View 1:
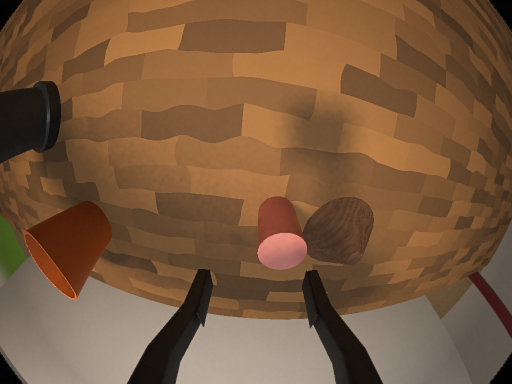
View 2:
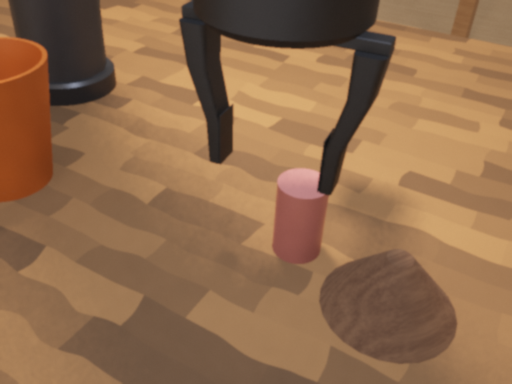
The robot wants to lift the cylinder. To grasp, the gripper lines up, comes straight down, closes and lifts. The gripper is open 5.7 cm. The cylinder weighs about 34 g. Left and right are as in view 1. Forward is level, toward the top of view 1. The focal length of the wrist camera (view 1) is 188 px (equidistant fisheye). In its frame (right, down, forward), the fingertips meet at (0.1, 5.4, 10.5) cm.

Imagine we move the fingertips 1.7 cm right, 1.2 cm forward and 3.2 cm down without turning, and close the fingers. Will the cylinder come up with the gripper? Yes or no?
Yes

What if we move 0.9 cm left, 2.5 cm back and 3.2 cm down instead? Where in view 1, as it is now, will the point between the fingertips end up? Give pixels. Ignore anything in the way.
(247, 269)
